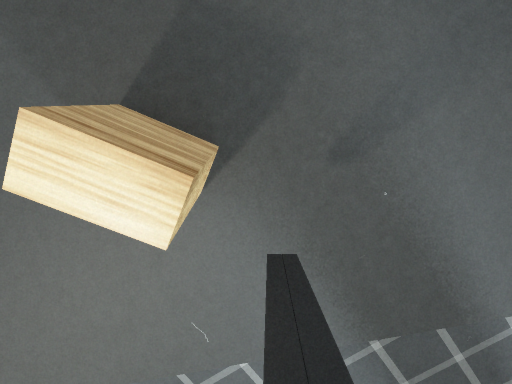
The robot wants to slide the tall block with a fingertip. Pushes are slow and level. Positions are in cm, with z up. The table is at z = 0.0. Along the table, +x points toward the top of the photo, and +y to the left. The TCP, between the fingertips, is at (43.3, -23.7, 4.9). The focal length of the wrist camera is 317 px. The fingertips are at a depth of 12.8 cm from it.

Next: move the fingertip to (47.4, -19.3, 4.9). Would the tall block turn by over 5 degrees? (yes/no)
yes
